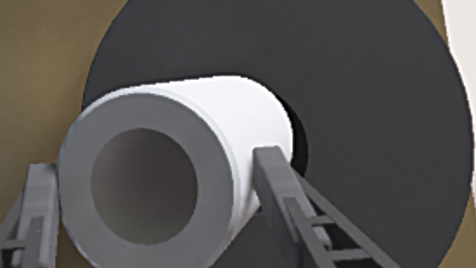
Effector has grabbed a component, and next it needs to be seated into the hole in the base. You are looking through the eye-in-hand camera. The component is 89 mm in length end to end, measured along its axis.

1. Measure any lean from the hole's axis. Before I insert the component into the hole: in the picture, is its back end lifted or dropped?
Dropped
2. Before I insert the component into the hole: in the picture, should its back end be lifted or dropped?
Lifted
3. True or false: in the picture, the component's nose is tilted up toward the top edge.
True
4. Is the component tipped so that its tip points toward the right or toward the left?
Its tip points toward the right.
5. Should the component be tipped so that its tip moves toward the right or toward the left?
Its tip should move toward the left.
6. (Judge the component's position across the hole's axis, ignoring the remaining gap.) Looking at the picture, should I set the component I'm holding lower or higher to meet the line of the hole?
lower
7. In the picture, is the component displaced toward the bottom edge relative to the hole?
No
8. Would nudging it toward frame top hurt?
Yes
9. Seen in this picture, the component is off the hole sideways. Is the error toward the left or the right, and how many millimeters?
Toward the left, 6.6 mm
